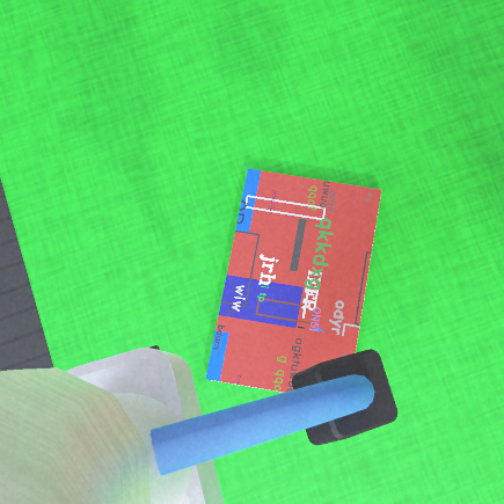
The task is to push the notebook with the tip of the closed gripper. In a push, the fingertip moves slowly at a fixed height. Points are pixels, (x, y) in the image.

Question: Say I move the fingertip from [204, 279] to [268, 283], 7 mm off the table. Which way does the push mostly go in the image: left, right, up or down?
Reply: right

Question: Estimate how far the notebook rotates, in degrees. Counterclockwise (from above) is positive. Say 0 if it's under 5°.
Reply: 0
